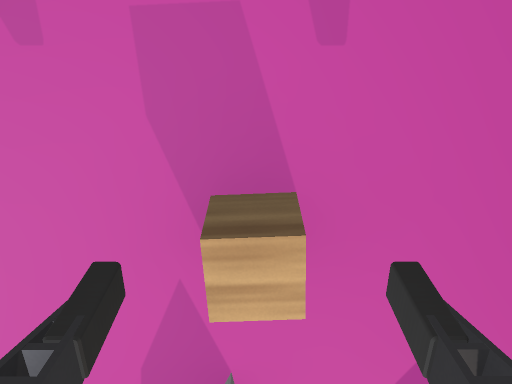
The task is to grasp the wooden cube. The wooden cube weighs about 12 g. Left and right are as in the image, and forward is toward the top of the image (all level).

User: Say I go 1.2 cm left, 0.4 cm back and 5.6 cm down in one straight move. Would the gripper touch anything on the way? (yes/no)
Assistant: yes
